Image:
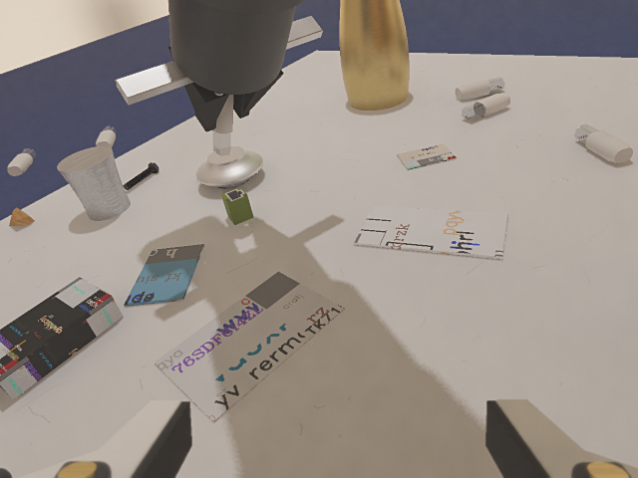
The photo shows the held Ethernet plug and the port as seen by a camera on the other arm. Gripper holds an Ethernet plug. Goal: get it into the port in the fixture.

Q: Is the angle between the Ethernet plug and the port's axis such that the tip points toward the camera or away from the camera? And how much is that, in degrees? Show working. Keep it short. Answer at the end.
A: Tip at (221, 152)
20 mm back along its center line: (221, 122)
If it were straight, that would be at (212, 124)
The difference has a component of 0.6 px away from the camera
At about 0.54 px/mm, that's 0.6 / 0.54 = 1.1 mm
Its rear end leans asin(1.1 / 20) = 3° that way, so its tip points toward the camera
Answer: 3° toward

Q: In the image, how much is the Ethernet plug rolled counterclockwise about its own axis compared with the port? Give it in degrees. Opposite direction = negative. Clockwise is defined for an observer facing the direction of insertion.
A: 7

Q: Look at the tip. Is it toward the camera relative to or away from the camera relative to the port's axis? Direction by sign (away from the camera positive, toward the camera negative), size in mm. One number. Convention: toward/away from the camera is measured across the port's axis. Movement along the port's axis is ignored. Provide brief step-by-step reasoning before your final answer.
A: Tip at (221, 152), port at (234, 195)
Gap along the axis ≈ 32.8 mm
Pushed straight in, it lands at (234, 195)
Its miss has a component of 0.1 px toward the camera
Scale that way ≈ 0.67 px/mm
Offset = 0.1 / 0.67 = 0.1 mm
Answer: -0.1

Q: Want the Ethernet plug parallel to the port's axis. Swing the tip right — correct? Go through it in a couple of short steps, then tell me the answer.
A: Tip at (221, 152)
20 mm back along its center line: (221, 122)
If it were straight, that would be at (212, 124)
The difference has a component of 9.2 px right
At about 1.58 px/mm, that's 9.2 / 1.58 = 5.8 mm
Its rear end leans asin(5.8 / 20) = 17° that way, so its tip points left
Answer: yes
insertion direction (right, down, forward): [0.16, 0.80, 0.57]
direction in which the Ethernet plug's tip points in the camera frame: [-0.11, 0.88, 0.46]
